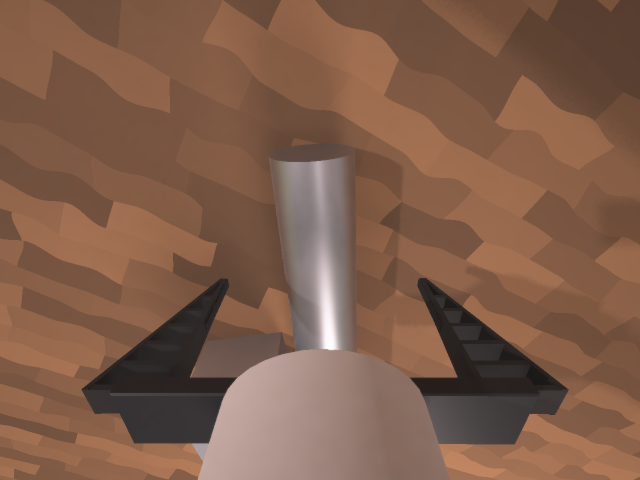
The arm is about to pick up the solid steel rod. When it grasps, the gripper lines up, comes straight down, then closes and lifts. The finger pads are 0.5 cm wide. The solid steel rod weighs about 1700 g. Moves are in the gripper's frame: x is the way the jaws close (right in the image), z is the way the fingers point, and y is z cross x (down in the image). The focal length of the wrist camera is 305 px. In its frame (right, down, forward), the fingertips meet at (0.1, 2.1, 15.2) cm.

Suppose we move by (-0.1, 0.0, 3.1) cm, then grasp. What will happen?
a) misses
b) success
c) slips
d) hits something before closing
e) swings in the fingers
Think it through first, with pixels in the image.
Open fingertips: (240, 251) and (401, 250)
Their height above the table: 1.4 cm
Way in: clear.
The fingers overlap it by 2.8 cm from their tips.
Width at the pads: 4.1 cm
Once gripped, the pads press on it head-on.
Weight: about 1700 g
Center of mass: (321, 287), 2.1 cm horizontally from the middle of where it's gripped
That's more twist than the pads can resist.
Answer: e

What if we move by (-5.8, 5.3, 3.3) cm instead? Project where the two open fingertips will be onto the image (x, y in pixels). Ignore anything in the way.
(167, 318) and (306, 318)

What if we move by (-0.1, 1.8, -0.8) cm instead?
(226, 321) and (414, 321)

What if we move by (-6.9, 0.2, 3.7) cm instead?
(132, 250) and (286, 249)

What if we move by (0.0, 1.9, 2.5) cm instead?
(244, 284) and (401, 283)
